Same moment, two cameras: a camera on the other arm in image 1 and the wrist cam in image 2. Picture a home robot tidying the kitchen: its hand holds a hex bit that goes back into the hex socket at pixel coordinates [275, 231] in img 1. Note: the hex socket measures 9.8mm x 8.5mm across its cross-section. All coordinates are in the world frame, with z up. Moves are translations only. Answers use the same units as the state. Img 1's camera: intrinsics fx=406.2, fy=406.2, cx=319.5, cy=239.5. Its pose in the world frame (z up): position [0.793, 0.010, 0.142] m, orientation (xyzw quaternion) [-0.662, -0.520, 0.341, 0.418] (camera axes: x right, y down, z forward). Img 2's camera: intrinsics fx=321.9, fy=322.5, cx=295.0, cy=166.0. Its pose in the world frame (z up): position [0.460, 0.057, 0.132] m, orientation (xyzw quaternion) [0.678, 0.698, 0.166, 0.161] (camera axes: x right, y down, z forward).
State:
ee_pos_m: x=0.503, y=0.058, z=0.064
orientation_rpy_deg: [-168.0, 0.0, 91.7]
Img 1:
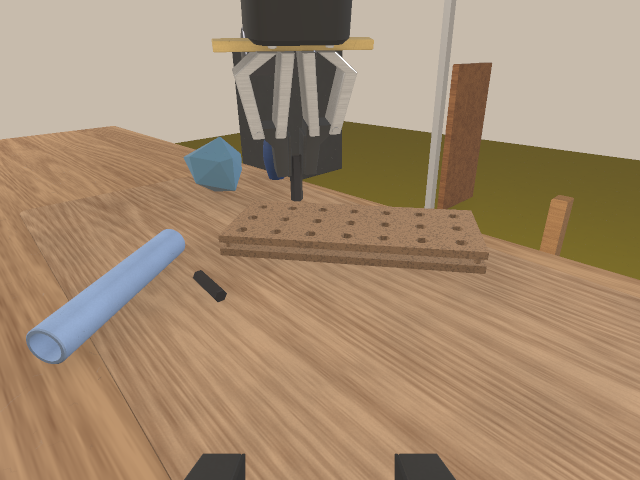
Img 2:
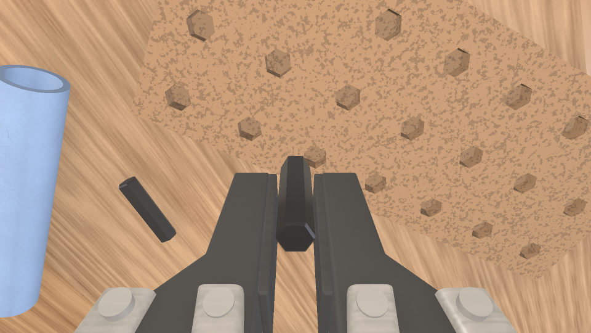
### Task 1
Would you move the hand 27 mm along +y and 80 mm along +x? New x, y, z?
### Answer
x=0.583, y=0.085, z=0.064
